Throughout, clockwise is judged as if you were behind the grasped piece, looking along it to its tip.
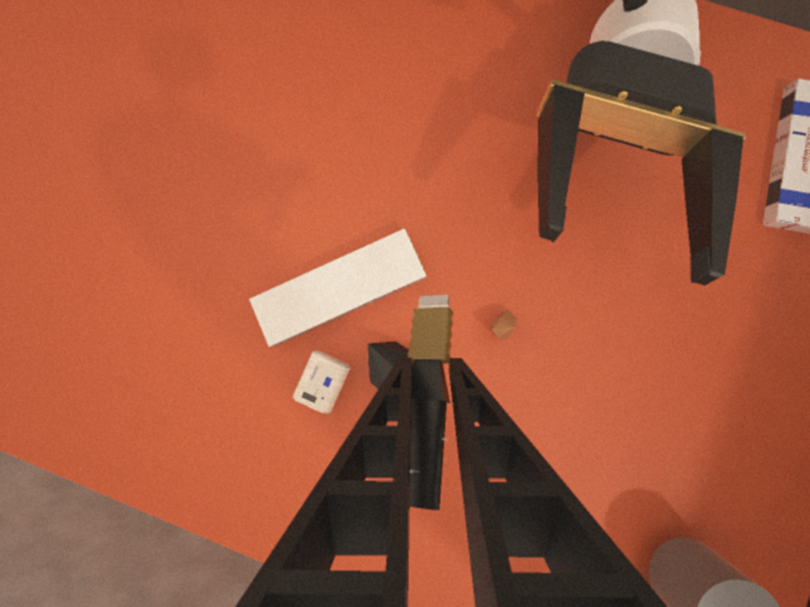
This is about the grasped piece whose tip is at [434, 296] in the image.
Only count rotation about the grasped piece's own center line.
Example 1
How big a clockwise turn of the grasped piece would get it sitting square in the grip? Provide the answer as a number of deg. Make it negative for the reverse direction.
22
